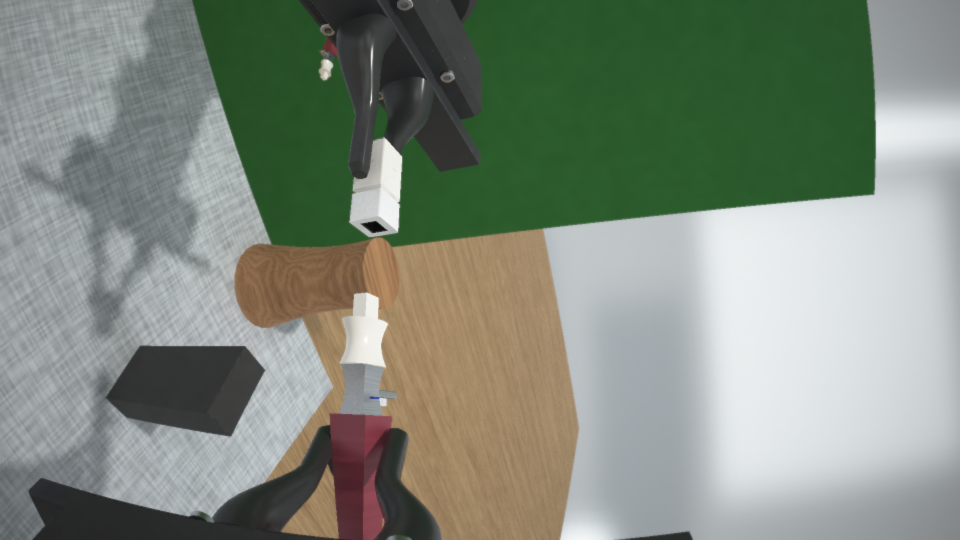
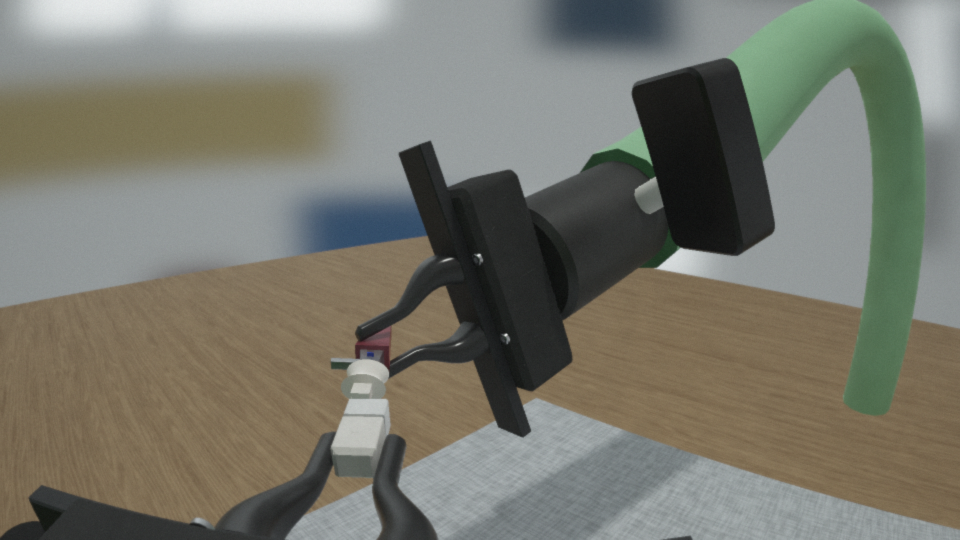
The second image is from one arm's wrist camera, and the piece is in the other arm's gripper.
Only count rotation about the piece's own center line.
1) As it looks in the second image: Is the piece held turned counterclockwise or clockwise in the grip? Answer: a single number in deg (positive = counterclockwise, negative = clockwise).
-21

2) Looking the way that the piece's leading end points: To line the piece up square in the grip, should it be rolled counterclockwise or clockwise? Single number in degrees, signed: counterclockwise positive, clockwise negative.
-21

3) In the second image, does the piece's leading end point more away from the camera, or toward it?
Toward
